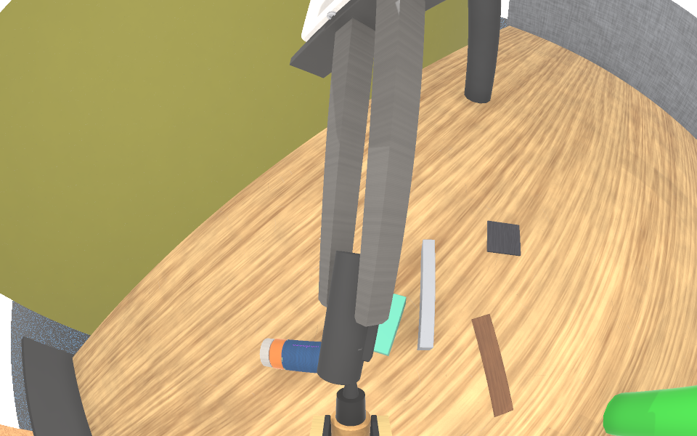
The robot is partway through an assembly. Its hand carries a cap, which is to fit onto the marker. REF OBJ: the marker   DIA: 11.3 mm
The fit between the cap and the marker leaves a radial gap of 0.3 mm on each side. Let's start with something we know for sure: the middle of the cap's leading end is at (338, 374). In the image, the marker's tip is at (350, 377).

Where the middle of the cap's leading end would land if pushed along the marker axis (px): (338, 377)
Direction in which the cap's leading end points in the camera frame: [-0.16, 0.98, -0.08]
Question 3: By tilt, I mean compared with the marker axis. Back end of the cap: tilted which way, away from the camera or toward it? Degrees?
Away from the camera, 5°
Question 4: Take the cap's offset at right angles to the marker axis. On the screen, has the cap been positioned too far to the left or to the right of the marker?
It has been positioned too far to the left.
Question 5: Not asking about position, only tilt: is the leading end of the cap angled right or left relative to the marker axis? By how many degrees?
9° left
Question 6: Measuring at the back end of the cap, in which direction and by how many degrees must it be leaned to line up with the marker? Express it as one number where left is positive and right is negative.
+9°
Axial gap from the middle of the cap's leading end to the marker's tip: 1.5 mm
